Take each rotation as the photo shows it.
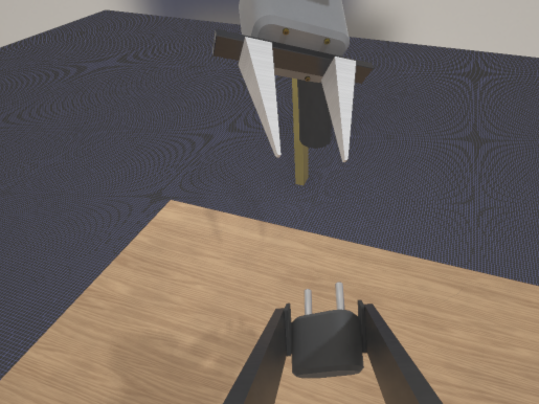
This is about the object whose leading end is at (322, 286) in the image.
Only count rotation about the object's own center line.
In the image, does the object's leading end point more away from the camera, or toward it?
Away
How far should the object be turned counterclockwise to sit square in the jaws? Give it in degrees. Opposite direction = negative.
-24
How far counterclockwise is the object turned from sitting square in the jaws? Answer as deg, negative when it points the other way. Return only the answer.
24
